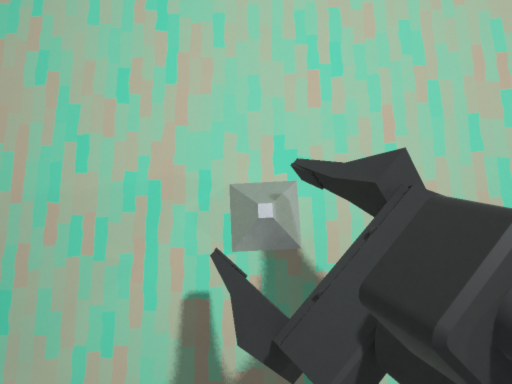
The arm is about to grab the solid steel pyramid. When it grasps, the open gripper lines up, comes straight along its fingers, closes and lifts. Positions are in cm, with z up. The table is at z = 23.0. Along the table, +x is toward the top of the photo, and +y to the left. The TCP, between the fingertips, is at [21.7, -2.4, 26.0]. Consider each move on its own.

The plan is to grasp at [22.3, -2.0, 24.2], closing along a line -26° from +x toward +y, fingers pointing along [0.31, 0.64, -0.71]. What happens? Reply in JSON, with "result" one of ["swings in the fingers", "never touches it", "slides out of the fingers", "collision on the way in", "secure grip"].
{"result": "slides out of the fingers"}

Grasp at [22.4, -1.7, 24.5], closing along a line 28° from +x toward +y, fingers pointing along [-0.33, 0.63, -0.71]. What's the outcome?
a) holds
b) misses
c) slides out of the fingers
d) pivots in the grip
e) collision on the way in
c
